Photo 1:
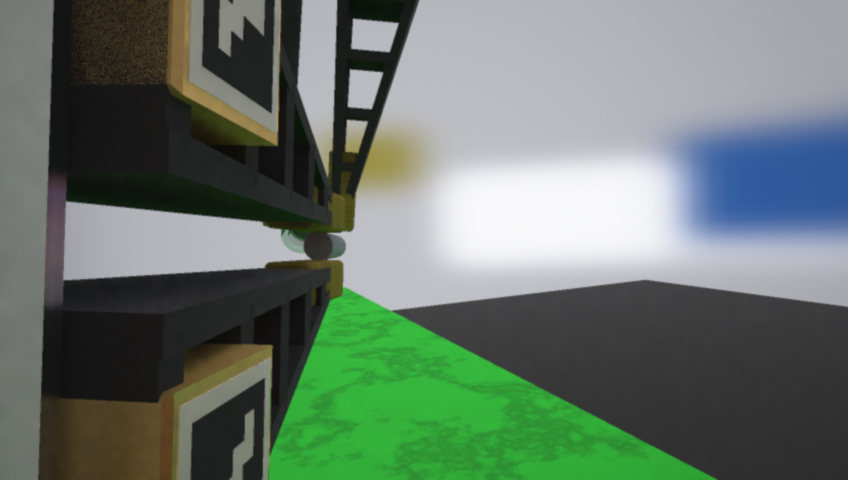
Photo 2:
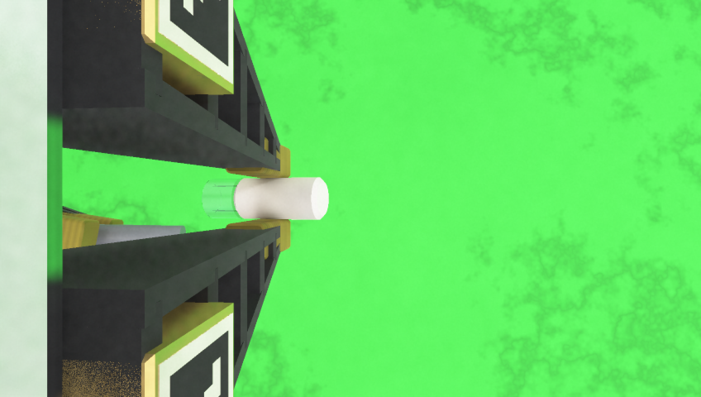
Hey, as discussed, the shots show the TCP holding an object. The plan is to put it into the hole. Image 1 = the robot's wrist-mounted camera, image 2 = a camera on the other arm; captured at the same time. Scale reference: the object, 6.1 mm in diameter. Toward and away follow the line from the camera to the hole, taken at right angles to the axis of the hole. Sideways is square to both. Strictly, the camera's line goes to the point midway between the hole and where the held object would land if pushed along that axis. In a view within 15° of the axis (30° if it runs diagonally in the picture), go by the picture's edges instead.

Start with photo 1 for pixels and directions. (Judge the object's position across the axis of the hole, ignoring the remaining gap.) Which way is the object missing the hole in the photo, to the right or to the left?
It's missing it to the right.
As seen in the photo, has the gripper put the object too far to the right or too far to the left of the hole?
It has put it too far to the right.
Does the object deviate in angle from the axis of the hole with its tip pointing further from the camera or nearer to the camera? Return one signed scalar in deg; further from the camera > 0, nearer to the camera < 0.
+19.0
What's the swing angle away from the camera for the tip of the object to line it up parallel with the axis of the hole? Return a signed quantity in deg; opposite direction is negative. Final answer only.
-19.0
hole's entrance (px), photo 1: (300, 235)
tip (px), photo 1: (334, 246)
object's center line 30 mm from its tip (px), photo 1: (319, 246)
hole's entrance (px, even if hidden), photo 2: (212, 198)
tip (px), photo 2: (182, 236)
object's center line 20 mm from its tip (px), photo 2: (110, 235)
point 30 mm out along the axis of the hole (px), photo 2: (126, 198)
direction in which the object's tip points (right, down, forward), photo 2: [1.00, 0.02, 0.08]
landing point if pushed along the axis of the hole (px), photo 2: (211, 237)
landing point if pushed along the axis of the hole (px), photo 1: (338, 235)
